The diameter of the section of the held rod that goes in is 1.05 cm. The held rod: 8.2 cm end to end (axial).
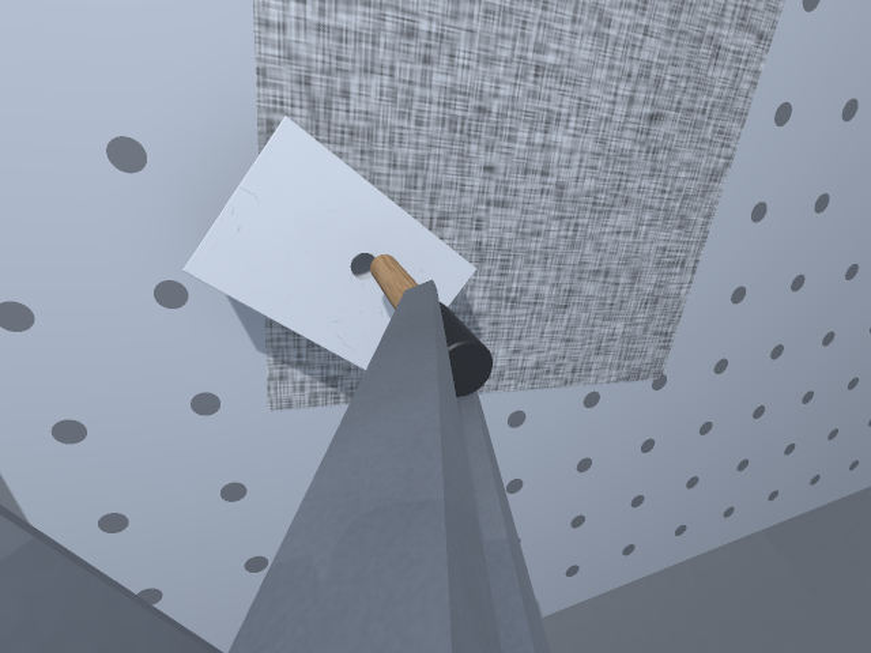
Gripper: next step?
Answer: Shift the held rod 5 mm to the left and 2 mm toward the bottom of the picture. Then guide it straight in.

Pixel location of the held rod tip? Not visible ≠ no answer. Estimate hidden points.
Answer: (383, 267)

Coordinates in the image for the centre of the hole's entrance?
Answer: (364, 266)

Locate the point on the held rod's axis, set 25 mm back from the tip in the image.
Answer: (399, 288)

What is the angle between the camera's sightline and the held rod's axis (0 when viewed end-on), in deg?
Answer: 20

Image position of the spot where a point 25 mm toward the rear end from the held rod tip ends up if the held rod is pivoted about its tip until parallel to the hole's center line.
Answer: (400, 287)

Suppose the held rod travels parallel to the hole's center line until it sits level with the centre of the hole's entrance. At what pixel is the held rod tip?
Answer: (377, 259)
